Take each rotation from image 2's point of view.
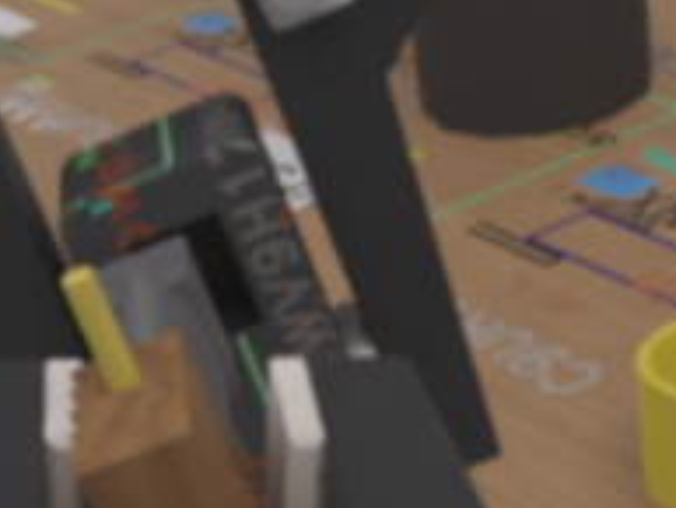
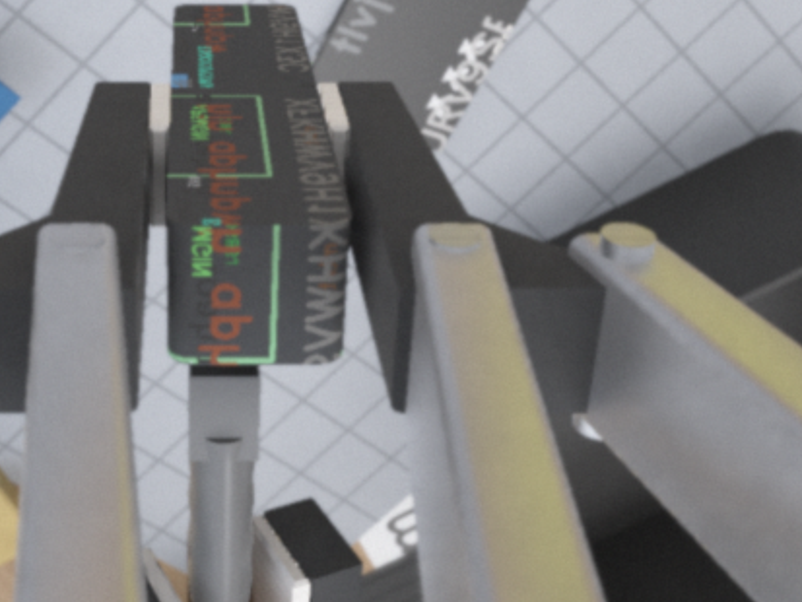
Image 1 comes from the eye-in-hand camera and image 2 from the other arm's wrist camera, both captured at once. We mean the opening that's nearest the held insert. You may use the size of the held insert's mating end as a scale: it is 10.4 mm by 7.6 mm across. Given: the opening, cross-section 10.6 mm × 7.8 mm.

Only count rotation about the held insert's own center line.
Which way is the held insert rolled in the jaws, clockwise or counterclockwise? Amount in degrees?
clockwise, 23 degrees
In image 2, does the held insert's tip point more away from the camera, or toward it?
toward
